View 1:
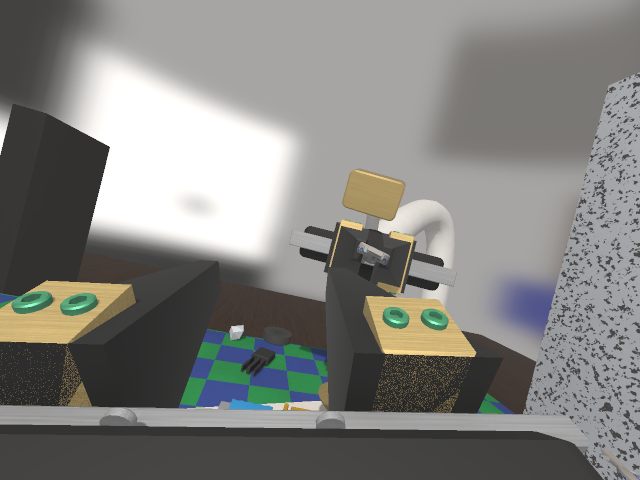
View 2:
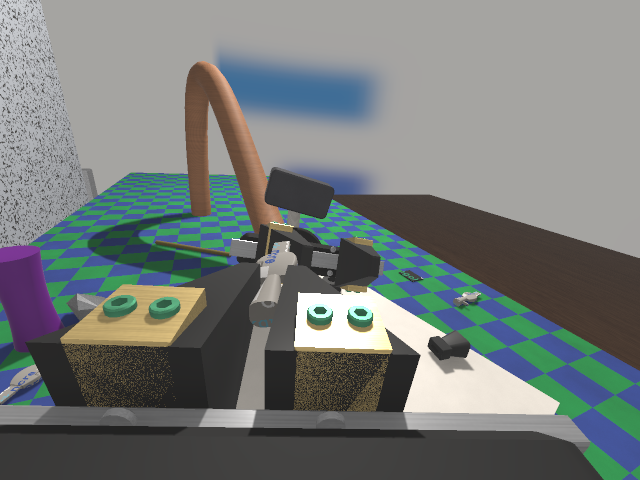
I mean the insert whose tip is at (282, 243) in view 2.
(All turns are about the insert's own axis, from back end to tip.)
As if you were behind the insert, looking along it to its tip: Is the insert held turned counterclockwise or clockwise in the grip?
Counterclockwise

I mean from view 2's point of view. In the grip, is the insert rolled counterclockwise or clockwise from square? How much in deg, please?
Counterclockwise, 12.2 deg

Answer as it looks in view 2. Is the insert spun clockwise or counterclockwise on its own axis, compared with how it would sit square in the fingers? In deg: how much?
Counterclockwise, 12.2 deg

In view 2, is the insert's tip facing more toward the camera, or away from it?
Away

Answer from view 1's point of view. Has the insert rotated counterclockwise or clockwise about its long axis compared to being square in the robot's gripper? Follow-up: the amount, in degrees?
Clockwise, 12.2 deg
